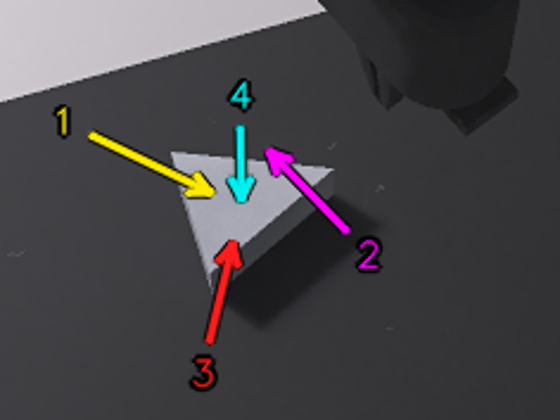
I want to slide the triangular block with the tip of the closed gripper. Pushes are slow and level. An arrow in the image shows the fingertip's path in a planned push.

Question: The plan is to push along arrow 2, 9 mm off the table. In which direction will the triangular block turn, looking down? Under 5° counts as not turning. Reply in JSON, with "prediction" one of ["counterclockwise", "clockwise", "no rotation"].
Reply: {"prediction": "counterclockwise"}
